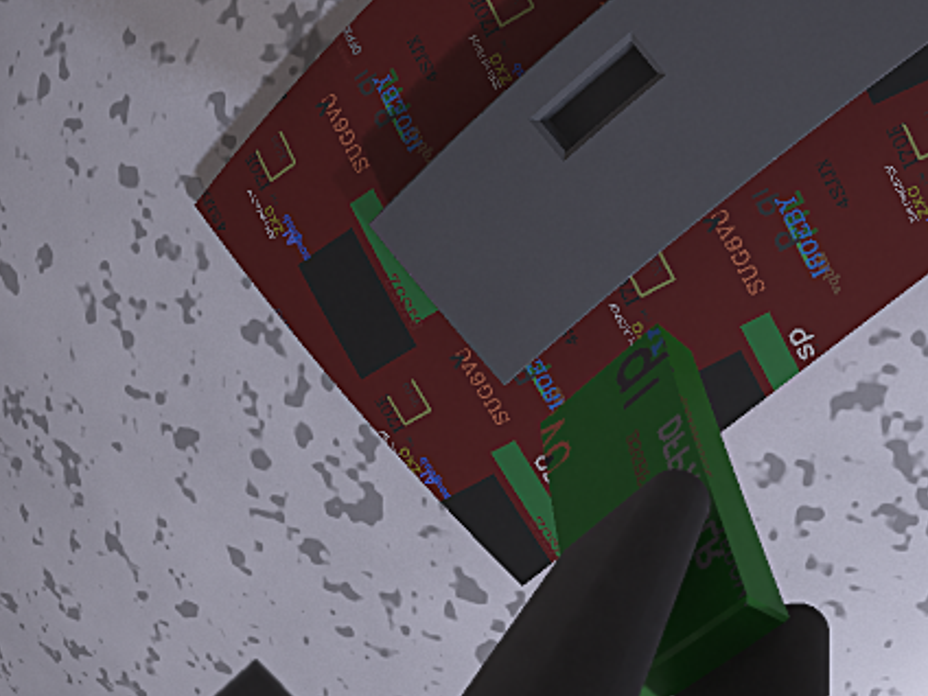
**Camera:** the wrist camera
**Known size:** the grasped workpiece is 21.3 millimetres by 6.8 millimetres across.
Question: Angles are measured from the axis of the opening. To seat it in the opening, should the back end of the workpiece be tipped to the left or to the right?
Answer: left

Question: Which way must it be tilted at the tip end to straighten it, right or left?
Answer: right

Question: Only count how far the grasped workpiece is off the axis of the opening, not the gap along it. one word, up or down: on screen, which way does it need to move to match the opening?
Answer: up

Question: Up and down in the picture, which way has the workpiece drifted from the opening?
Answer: Down

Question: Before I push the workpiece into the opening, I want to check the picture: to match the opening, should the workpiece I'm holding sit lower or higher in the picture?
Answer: higher

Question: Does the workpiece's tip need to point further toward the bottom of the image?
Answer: Yes

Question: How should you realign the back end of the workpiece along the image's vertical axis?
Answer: Tilt it up

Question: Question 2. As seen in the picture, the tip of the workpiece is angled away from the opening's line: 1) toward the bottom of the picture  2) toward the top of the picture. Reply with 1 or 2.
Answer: 2

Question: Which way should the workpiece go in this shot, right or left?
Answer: It should go left.
